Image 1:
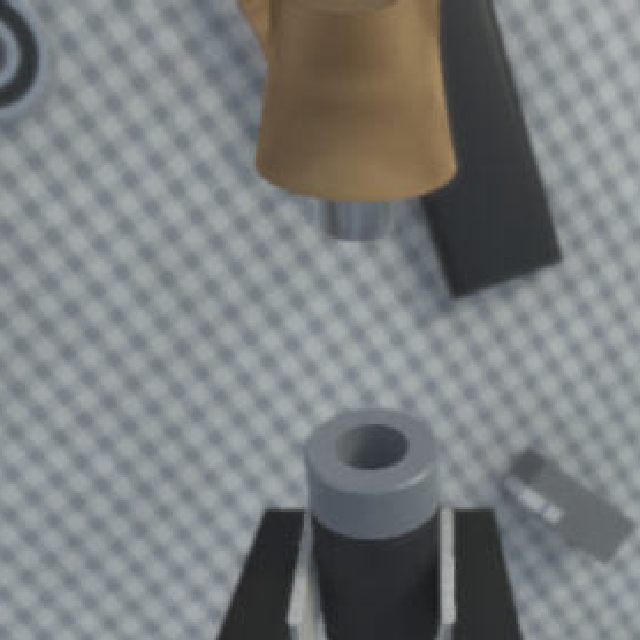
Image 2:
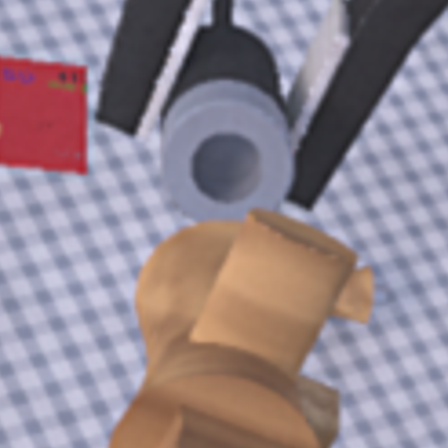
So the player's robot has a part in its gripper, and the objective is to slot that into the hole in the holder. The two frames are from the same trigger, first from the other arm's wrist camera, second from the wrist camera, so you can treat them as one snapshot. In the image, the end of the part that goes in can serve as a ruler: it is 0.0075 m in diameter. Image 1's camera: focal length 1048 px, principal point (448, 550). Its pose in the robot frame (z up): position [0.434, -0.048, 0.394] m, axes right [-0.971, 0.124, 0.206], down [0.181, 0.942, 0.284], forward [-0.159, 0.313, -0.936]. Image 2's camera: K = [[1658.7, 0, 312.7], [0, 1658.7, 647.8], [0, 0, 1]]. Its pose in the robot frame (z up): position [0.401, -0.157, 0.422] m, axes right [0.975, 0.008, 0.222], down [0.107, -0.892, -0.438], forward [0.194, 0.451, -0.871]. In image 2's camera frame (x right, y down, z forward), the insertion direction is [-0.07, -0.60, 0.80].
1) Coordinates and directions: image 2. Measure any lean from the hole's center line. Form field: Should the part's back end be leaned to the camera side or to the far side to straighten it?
The back end should be leaned 2° to the camera side.
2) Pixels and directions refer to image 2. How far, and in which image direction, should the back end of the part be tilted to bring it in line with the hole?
4° to the right
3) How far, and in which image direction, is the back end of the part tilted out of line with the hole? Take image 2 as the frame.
4° to the left
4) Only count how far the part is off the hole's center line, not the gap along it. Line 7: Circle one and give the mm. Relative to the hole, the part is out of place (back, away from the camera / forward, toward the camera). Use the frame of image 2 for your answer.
Back, away from the camera, 2 mm
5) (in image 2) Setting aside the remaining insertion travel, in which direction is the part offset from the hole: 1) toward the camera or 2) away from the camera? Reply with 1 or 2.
2
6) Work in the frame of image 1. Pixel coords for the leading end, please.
(356, 226)
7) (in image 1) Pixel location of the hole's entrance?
(371, 446)
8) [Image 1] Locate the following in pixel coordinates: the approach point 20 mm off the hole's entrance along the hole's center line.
(362, 286)
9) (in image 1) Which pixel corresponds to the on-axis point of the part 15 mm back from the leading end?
(354, 59)
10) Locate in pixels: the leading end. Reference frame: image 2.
(230, 278)
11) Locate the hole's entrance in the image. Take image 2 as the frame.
(227, 168)
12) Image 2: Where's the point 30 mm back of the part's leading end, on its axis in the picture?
(217, 434)
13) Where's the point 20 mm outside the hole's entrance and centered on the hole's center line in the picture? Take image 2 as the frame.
(232, 238)
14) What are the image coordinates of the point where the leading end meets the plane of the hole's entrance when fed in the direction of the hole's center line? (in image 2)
(223, 185)
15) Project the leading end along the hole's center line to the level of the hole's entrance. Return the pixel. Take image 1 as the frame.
(368, 435)
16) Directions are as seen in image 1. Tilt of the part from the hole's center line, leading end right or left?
Left
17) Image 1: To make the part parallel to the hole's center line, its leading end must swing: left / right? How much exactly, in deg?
Right, 3 deg
